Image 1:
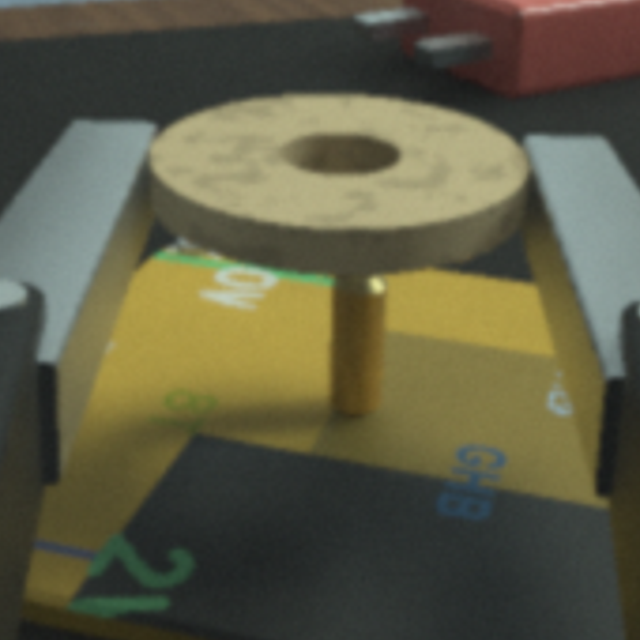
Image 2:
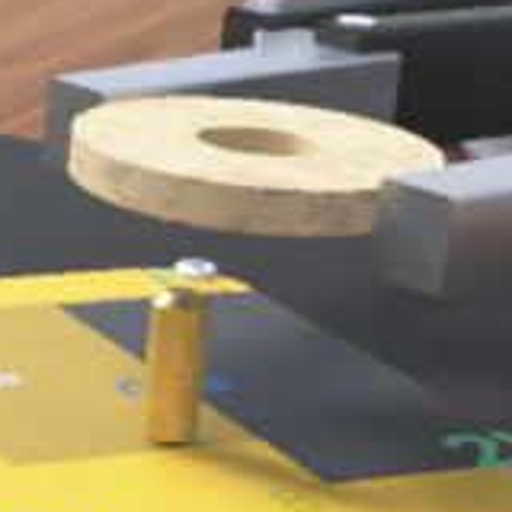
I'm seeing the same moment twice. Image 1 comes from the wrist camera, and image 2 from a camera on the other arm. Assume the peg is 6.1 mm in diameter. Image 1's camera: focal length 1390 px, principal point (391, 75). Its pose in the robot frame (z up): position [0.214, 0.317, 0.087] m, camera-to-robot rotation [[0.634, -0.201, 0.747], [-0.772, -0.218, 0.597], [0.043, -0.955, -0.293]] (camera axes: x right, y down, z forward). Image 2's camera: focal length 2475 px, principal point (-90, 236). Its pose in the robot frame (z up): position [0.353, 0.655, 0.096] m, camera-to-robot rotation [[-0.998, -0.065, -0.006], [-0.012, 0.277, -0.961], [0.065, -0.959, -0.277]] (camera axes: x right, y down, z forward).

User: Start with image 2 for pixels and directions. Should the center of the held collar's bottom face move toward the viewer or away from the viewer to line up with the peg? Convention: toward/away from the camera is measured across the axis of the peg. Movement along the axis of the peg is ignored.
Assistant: Toward

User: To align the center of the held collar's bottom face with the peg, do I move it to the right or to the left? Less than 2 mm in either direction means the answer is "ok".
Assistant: Left

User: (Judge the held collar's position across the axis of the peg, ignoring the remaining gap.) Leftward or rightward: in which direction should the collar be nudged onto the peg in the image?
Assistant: Leftward

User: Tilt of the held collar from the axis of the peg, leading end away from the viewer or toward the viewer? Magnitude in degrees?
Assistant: 0°
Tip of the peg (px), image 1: (360, 272)
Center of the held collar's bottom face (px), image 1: (338, 197)
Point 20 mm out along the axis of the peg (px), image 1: (367, 100)
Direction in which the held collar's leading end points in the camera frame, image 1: [-0.04, 0.96, 0.29]
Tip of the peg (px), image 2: (182, 291)
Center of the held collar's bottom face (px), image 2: (252, 185)
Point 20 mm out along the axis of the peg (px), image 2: (201, 105)
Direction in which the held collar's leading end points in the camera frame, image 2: [-0.06, 0.96, 0.28]
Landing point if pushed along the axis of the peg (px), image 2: (241, 289)
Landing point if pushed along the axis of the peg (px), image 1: (335, 297)

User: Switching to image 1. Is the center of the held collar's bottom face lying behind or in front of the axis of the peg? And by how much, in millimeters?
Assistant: In front, 6 mm

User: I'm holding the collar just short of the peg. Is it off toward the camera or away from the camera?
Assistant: It's off toward the camera.
